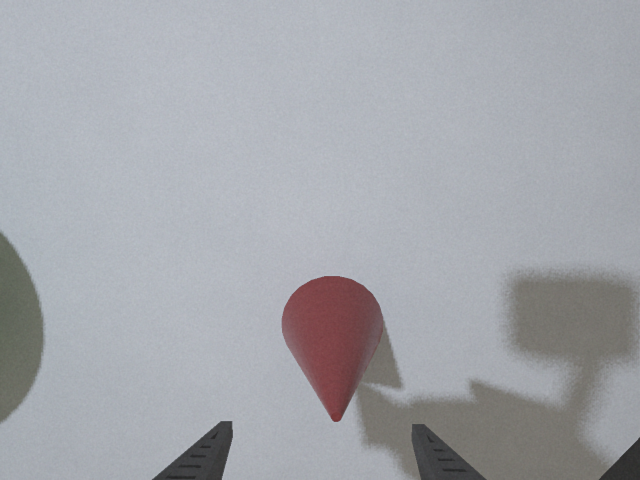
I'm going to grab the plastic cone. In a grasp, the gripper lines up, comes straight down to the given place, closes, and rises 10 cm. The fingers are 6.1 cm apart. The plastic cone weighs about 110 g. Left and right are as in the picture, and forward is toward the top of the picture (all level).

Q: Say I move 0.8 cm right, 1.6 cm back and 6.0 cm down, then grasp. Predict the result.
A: It's held firmly, and lifts cleanly.
